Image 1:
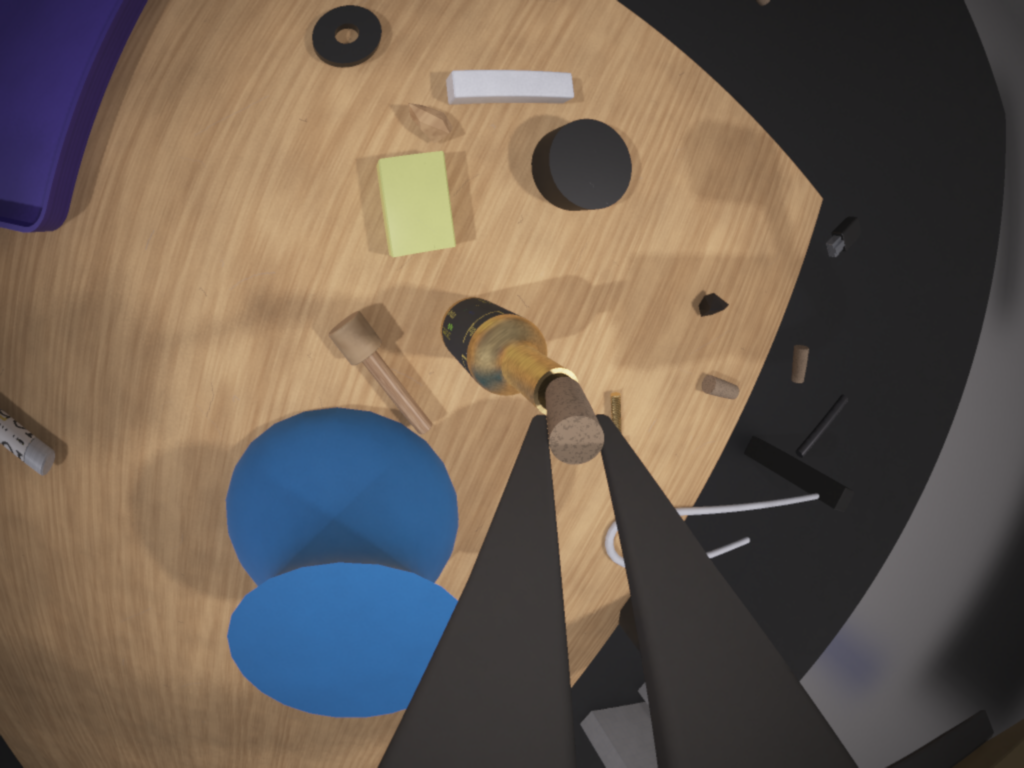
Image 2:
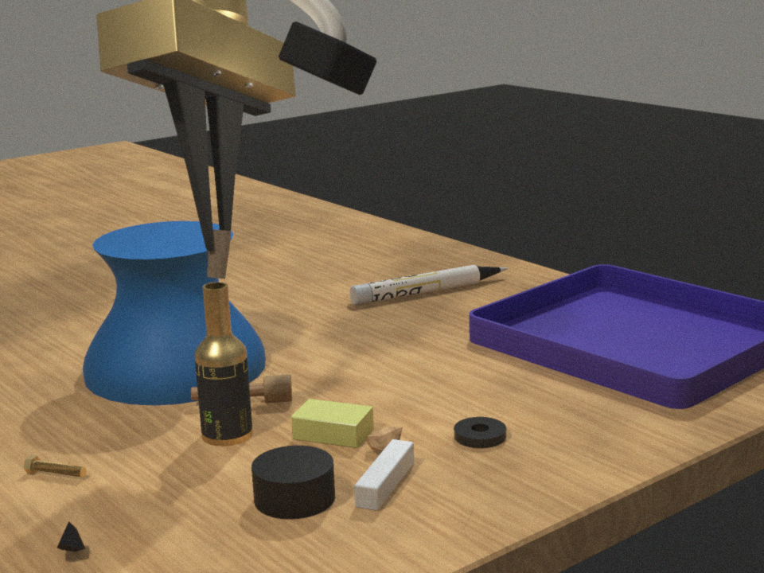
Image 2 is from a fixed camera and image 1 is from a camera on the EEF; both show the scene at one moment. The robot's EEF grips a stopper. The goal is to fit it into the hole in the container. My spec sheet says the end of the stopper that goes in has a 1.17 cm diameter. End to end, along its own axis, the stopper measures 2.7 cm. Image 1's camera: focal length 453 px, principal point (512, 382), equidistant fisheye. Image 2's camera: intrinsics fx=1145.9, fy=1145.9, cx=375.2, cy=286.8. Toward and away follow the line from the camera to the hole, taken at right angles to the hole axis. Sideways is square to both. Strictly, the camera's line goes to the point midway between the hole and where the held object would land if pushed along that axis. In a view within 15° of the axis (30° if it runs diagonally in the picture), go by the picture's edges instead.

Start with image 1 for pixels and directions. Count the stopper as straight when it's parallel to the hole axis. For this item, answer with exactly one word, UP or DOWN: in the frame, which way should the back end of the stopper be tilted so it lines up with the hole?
UP

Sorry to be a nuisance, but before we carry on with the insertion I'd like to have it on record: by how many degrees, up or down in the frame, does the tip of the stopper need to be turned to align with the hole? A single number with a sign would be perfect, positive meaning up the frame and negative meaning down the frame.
-14.1°

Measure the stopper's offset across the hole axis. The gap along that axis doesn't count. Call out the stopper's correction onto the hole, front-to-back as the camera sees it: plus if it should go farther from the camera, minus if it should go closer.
+0.8 mm

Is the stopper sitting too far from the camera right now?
No

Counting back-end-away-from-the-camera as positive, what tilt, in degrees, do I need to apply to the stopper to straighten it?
14.2 degrees

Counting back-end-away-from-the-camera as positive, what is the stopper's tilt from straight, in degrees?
-14.2 degrees

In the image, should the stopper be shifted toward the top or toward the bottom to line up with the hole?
Toward the bottom

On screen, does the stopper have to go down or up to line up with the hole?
Down
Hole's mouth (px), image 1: (556, 392)
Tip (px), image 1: (564, 394)
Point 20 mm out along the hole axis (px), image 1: (590, 417)
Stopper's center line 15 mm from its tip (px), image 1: (570, 417)
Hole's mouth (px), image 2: (215, 285)
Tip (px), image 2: (216, 278)
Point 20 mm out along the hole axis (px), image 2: (212, 252)
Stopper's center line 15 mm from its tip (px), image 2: (218, 252)
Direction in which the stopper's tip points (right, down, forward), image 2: [-0.09, 1.00, -0.01]
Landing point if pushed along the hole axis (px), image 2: (216, 286)
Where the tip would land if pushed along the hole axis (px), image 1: (556, 388)
